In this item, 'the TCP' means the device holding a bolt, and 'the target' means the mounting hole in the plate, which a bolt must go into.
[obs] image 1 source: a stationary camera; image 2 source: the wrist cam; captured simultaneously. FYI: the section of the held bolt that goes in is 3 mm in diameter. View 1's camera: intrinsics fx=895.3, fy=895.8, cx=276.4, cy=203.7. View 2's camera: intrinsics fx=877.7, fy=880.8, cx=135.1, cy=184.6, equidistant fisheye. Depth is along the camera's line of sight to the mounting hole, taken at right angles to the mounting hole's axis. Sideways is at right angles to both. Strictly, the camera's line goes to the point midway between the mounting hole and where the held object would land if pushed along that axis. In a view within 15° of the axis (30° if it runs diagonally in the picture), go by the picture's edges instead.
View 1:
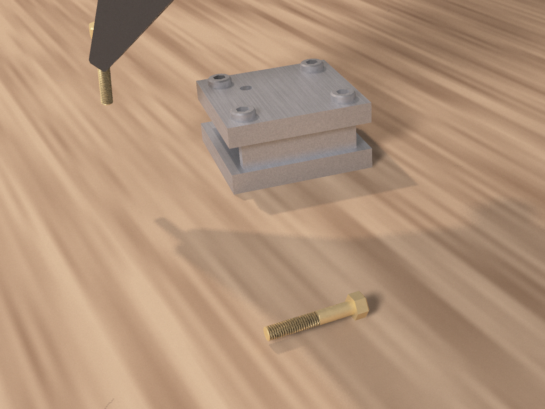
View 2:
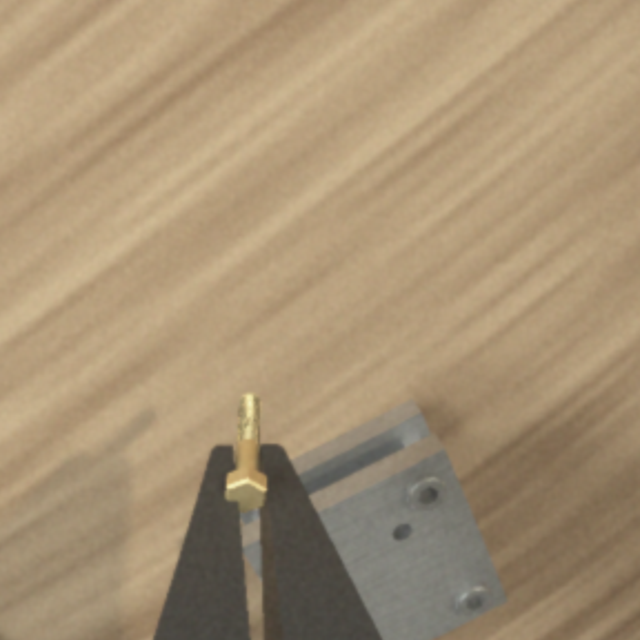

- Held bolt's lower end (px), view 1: (107, 102)
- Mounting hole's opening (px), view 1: (246, 88)
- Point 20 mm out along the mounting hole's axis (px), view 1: (239, 15)
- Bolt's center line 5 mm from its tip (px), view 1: (105, 84)
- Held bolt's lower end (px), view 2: (250, 401)
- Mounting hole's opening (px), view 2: (402, 532)
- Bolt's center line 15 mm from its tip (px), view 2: (247, 467)
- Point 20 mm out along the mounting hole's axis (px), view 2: (438, 607)
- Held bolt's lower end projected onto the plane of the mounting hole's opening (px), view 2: (244, 381)
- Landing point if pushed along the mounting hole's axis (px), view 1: (111, 127)

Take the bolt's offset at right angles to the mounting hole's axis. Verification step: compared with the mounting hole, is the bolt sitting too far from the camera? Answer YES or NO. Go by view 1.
NO

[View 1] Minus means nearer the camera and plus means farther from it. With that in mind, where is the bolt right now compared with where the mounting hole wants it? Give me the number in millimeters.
-16.6 mm

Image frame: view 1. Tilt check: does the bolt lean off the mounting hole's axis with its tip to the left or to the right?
Left

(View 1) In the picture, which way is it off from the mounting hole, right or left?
left

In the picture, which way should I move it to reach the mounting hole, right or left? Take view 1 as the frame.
right

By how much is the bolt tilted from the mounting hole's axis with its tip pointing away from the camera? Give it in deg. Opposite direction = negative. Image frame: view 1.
9.9

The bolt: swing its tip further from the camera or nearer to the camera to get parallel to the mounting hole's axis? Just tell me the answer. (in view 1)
Nearer

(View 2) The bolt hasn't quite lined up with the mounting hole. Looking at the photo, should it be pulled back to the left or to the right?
It should be pulled back to the right.

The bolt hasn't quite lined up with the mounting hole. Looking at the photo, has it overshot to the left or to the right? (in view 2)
It has overshot to the left.
